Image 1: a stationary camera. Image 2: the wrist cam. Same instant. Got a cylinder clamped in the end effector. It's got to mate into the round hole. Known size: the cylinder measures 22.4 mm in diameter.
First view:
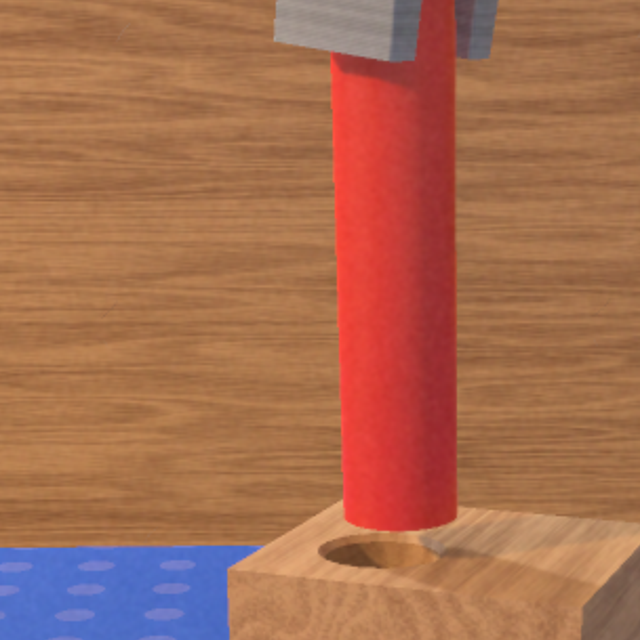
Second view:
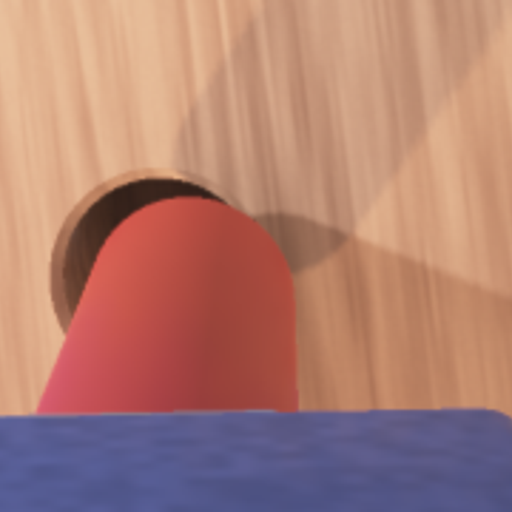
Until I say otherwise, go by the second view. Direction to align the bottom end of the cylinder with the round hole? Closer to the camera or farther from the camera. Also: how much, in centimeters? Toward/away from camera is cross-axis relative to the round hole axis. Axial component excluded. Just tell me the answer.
farther, 0.11 cm
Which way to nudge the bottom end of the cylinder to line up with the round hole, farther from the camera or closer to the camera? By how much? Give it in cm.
farther, 0.11 cm
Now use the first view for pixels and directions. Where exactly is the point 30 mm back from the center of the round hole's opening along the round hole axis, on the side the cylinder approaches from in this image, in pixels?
[382, 401]
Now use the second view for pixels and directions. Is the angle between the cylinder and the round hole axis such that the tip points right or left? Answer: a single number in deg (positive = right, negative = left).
-0.5
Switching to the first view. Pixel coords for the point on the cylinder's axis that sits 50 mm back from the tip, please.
[396, 258]
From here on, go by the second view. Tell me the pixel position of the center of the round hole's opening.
[161, 281]
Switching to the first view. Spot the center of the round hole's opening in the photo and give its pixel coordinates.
[382, 550]
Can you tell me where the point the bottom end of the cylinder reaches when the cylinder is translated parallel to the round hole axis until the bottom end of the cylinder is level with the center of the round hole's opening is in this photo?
[400, 552]
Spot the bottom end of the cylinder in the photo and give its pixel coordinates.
[400, 515]
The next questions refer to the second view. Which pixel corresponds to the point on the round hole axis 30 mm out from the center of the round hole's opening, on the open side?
[137, 365]
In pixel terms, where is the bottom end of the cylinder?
[191, 299]
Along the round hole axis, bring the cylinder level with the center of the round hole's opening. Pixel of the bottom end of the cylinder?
[195, 280]
